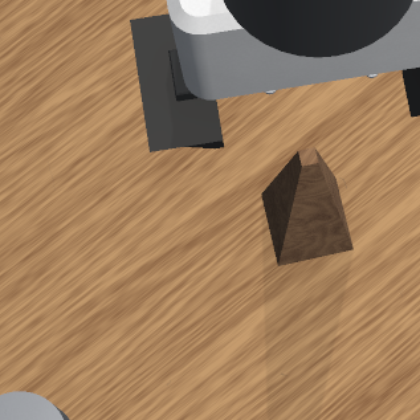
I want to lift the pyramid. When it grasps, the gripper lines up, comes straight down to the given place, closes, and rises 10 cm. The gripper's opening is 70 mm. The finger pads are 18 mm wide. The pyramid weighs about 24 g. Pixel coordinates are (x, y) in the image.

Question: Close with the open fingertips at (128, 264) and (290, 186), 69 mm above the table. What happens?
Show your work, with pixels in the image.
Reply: Way in: a finger hits the pyramid at (302, 166).
Answer: A finger hits the pyramid on the way in.
